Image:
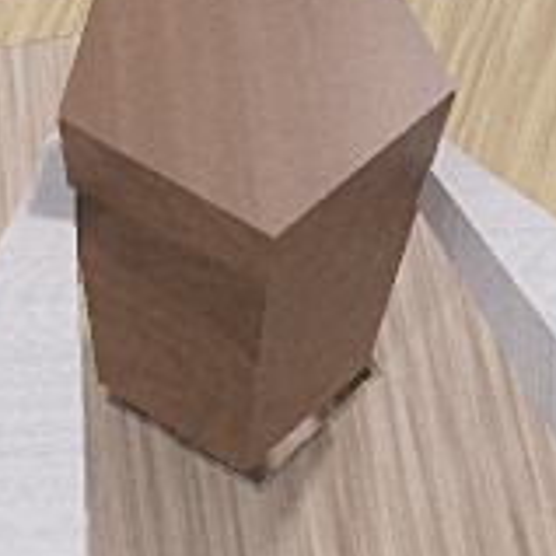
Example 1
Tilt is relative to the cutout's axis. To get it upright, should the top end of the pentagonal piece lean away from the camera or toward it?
toward

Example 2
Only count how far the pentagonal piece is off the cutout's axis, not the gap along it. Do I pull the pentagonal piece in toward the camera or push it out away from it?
Push it out away from the camera, 2 mm.

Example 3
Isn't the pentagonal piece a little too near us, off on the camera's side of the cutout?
Yes

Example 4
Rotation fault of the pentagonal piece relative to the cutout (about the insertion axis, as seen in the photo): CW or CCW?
CW

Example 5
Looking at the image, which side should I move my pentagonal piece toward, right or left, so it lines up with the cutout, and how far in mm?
Right, 1 mm

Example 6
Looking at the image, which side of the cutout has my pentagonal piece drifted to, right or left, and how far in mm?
Left, 1 mm

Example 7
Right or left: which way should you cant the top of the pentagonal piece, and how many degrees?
Right, 3 degrees

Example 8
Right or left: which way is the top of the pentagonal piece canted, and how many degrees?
Left, 3 degrees

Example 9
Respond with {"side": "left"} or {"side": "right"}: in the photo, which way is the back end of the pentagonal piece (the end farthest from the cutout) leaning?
{"side": "left"}
